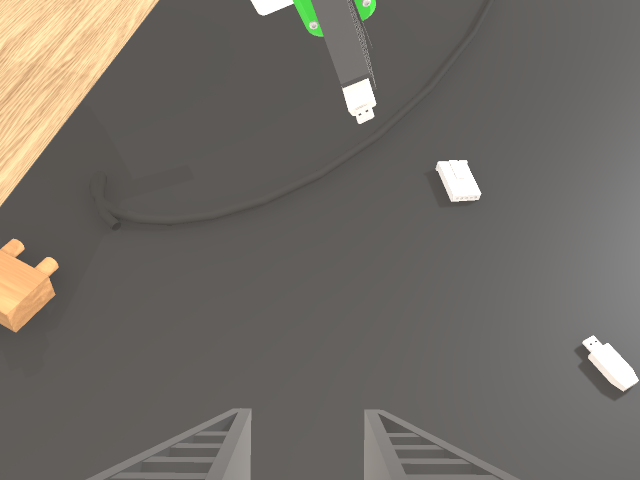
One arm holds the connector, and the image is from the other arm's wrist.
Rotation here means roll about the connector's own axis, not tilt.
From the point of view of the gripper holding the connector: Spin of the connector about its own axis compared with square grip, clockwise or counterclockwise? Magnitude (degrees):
Clockwise, 8 deg
